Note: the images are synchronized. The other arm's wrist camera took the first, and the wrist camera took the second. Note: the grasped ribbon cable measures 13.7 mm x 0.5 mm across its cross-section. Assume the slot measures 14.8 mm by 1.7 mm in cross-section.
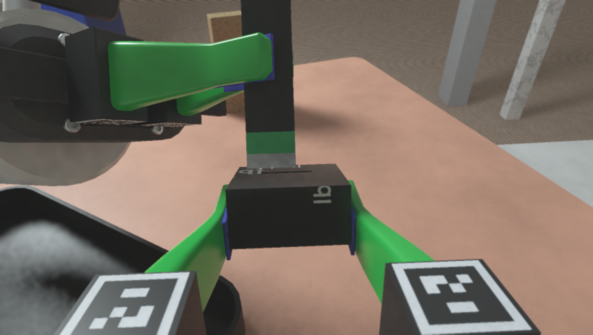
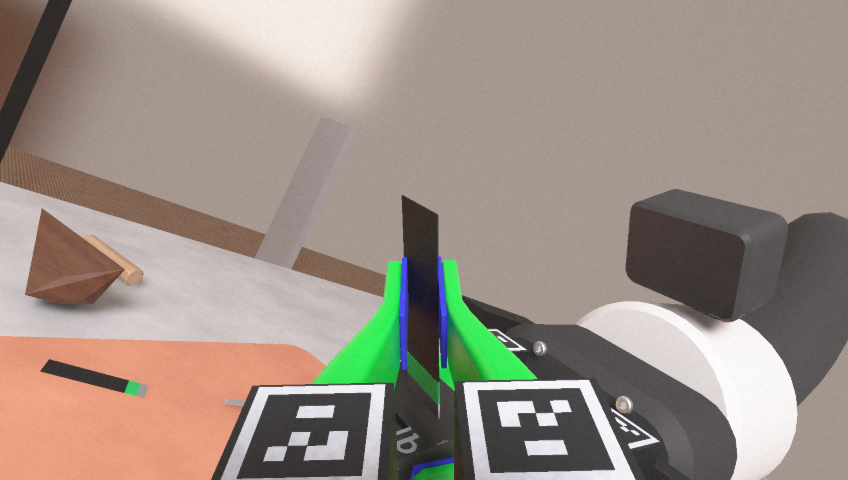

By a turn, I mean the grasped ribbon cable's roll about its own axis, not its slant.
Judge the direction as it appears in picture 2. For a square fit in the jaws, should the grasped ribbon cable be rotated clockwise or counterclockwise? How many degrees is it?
clockwise, 30.1°
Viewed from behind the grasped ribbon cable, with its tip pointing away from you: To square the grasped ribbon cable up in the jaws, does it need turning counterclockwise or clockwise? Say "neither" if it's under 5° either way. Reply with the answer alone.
clockwise
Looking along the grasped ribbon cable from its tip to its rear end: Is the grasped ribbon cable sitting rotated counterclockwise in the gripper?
no
